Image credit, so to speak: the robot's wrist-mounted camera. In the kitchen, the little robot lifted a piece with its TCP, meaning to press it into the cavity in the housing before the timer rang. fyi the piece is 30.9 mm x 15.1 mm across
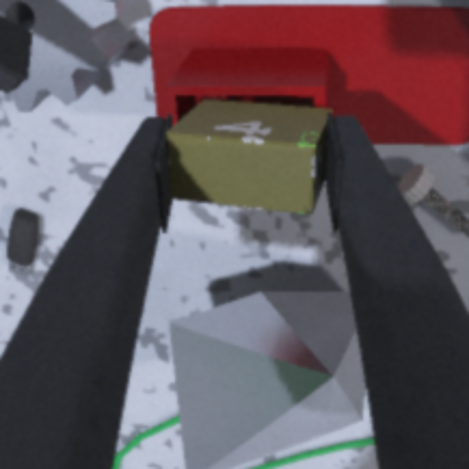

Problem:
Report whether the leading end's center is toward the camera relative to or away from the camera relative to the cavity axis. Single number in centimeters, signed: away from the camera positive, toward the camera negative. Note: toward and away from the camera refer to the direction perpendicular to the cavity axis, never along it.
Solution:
-0.22
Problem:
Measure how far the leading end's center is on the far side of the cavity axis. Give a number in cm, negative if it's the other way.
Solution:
-0.22
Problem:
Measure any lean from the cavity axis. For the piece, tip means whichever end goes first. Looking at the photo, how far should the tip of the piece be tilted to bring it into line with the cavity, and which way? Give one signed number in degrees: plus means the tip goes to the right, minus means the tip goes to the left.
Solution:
-7.9°
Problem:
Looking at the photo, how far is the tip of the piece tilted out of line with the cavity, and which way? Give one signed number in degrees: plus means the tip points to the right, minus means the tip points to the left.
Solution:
7.9°
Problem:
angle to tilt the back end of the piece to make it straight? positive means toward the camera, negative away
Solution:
-3.1°
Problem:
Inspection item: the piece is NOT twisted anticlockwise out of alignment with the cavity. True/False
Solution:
True
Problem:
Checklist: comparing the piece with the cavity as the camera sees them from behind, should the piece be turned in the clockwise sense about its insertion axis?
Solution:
No
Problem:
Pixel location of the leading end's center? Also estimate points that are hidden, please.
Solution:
(266, 133)
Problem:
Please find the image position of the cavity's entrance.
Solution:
(245, 130)
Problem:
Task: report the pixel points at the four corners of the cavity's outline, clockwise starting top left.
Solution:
(175, 95), (314, 95), (315, 164), (181, 162)
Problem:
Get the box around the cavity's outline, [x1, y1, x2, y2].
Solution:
[175, 95, 315, 164]
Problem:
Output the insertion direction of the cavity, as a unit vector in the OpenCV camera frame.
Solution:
[0.11, -0.43, 0.90]
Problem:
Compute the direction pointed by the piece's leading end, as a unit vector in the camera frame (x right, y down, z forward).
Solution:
[0.22, -0.34, 0.91]
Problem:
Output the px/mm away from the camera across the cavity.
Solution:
3.7
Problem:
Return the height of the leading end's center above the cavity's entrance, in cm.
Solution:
0.35
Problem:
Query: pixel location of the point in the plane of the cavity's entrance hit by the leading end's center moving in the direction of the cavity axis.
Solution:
(268, 128)
